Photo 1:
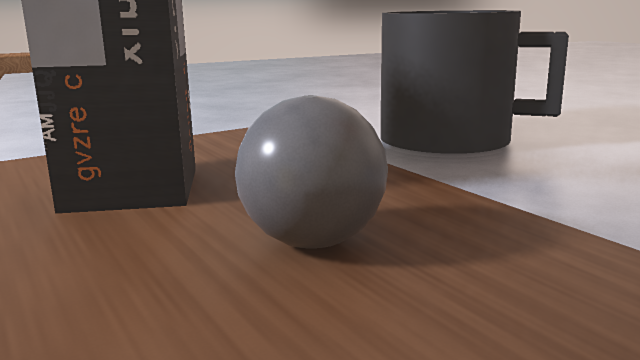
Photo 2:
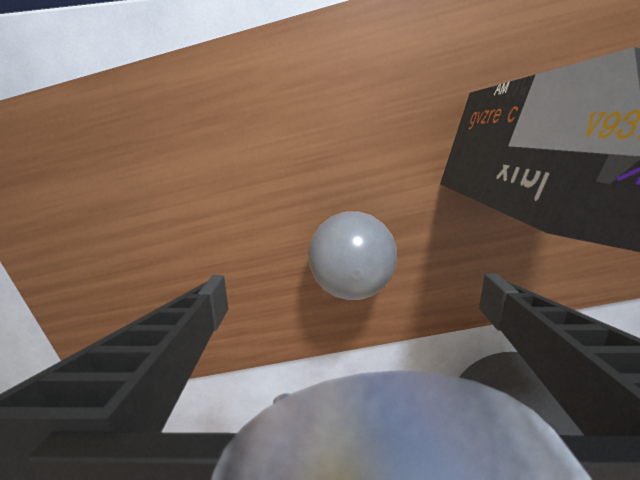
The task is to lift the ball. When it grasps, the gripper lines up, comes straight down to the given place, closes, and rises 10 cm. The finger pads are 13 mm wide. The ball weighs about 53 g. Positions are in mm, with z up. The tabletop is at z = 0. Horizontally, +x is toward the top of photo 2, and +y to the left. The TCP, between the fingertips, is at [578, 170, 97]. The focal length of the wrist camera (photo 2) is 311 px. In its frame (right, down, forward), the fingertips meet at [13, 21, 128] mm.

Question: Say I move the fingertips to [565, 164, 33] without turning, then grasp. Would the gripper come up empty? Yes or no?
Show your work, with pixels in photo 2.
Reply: Open fingertips: [270, 261] and [439, 260]
Their height above the table: 33 mm
Way in: clear.
The fingers overlap it by 23 mm from their tips.
Width at the pads: 53 mm
Once gripped, the pads press on it about 10° from head-on.
Weight: about 53 g
Center of mass: [352, 255], 2 mm horizontally from the middle of where it's gripped
The pads can hold that.
Answer: No
